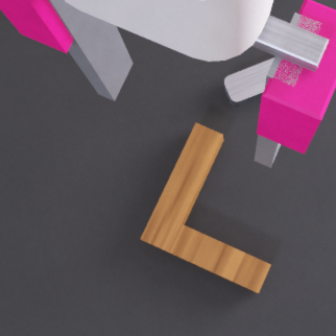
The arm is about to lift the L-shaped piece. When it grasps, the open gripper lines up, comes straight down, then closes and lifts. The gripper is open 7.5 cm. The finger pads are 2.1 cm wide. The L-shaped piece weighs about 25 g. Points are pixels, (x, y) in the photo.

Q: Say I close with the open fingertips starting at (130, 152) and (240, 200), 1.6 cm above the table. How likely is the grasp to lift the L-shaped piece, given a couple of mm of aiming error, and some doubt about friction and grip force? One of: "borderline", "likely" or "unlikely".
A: borderline
